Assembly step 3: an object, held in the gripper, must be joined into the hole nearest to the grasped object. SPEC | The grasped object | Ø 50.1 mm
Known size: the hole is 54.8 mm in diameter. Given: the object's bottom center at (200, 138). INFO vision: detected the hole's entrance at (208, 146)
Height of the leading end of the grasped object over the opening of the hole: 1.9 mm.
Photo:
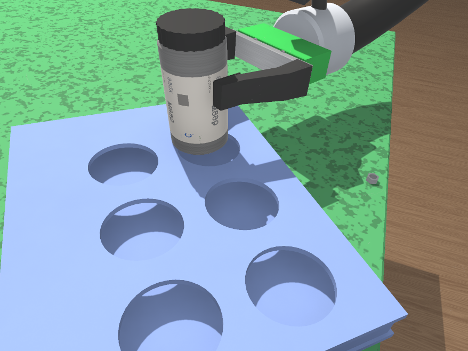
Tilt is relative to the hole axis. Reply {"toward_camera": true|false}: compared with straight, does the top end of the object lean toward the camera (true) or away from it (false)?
{"toward_camera": true}
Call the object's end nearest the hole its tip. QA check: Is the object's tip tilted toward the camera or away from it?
The tip is tilted 2.8° away from the camera.
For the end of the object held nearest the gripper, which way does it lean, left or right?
left
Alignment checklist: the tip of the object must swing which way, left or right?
left
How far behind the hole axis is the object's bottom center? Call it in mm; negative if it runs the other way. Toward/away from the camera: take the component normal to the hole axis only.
9.8
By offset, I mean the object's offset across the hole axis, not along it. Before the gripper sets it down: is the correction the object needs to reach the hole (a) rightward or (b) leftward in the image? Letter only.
a
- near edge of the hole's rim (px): (209, 166)
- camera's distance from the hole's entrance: 31.7 cm
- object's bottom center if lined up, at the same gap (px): (208, 144)
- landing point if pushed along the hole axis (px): (200, 140)
